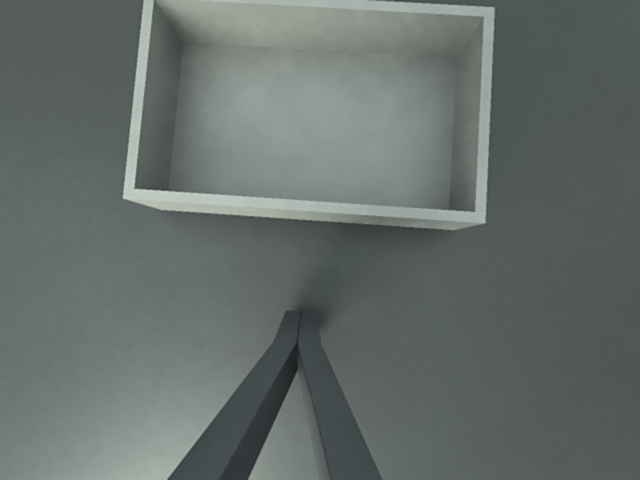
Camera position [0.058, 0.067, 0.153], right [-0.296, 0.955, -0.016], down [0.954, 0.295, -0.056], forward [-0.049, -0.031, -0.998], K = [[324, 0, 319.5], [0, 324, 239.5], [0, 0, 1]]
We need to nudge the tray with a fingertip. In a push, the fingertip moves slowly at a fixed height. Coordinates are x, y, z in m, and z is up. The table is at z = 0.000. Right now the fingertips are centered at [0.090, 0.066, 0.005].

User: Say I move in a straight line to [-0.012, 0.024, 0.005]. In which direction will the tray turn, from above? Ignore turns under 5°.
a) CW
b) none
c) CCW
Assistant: a

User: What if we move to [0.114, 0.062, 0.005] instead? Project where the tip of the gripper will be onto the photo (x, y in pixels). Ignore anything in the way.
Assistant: [275, 374]
